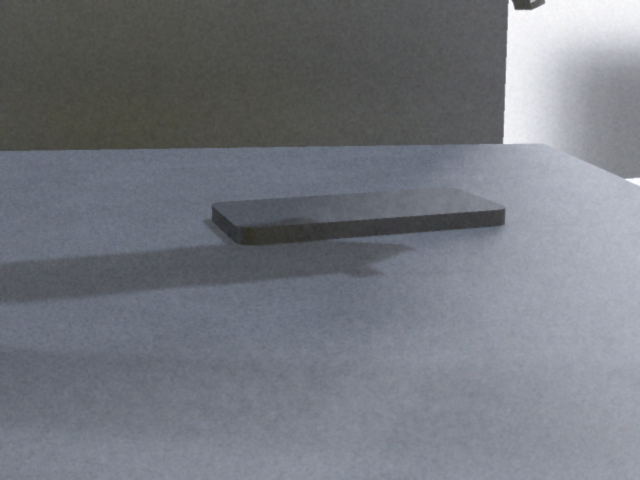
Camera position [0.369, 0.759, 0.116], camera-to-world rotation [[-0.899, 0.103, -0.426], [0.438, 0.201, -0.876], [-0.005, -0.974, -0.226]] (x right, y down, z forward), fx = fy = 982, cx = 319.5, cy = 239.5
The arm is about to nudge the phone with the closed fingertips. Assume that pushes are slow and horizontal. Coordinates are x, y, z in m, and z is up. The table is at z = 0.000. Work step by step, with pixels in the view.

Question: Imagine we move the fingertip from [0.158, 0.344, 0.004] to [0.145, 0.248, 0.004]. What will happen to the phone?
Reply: Center of mass: [357, 213]
Path: [337, 248] to [282, 211]
Looking along the push, its line passes 0.037 m left of the center of mass.
Pushing on the left turns it clockwise.
Answer: It slides, and turns clockwise by about 40° (seen from above).
